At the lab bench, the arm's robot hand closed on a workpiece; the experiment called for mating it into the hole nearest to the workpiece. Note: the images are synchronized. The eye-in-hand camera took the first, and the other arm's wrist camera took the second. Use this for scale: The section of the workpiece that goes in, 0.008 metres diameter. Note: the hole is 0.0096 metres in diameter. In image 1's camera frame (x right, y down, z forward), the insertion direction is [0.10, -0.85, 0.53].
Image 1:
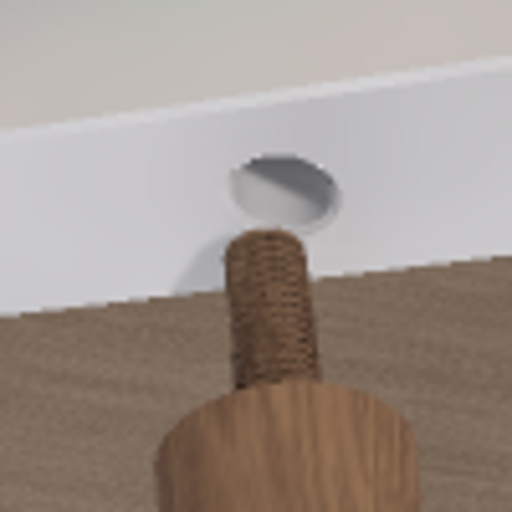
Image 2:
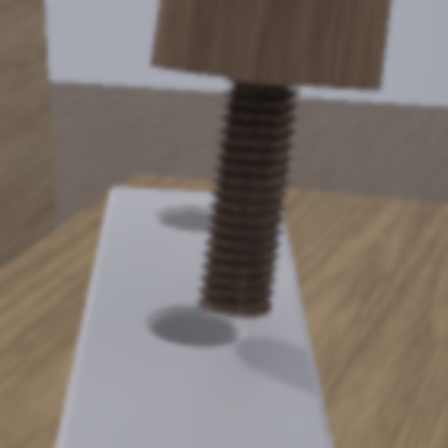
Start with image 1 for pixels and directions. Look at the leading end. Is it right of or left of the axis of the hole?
left
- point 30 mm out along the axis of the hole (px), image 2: [217, 45]
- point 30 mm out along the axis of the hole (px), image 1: [250, 461]
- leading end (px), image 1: [264, 253]
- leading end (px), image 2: [234, 308]
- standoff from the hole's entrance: 3.2 mm
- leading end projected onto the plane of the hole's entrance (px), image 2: [231, 336]
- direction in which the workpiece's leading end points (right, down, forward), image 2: [-0.10, 0.97, 0.24]
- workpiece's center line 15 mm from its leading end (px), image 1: [277, 381]
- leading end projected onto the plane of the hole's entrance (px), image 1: [267, 228]
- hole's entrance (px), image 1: [281, 197]
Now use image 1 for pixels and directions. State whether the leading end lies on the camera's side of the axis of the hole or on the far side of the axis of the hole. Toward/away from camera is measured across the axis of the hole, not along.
far side
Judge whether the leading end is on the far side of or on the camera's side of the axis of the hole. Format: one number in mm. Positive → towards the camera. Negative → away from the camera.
-4.3
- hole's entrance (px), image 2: [196, 325]
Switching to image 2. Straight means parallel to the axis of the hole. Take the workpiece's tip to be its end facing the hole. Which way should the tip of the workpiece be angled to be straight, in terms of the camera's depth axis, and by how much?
Away from the camera, 9°
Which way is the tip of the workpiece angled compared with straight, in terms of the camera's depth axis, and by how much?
Toward the camera, 9°
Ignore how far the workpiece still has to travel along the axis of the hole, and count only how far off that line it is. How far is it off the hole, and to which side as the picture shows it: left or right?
3.8 mm to the right
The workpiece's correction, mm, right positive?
-3.8 mm
